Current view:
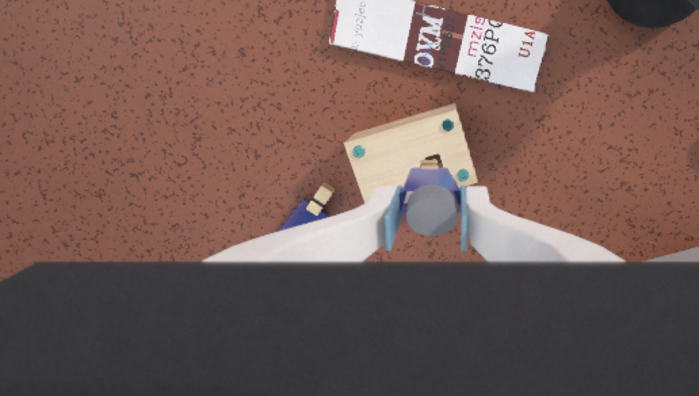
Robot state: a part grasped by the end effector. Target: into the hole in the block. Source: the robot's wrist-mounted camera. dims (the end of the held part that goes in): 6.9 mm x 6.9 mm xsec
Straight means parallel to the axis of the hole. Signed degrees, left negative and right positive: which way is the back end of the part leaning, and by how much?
+2.8°
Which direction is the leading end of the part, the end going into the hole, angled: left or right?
left
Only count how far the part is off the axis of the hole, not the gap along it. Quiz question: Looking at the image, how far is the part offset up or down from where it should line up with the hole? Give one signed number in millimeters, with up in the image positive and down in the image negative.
+4 mm
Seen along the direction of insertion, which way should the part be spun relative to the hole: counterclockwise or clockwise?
It should be spun counterclockwise.
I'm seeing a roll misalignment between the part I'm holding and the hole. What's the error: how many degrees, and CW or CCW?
16.4° CW
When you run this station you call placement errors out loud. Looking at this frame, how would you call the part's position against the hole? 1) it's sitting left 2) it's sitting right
1
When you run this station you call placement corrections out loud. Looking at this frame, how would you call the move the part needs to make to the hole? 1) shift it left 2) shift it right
2
